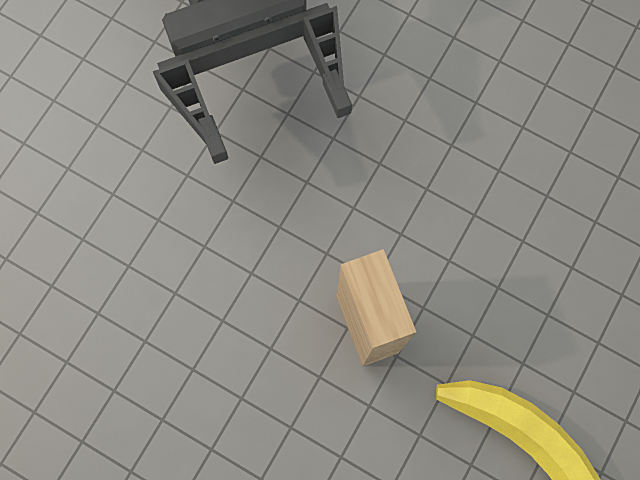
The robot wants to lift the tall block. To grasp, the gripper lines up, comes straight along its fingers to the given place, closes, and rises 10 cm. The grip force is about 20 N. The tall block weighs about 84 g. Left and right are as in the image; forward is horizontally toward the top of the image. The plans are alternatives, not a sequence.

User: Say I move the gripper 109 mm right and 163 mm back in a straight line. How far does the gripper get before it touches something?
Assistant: About 162 mm

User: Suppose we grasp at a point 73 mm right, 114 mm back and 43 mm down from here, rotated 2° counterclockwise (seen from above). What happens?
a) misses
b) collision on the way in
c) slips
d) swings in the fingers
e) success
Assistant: e

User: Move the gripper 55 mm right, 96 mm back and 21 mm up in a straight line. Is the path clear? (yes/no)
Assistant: yes
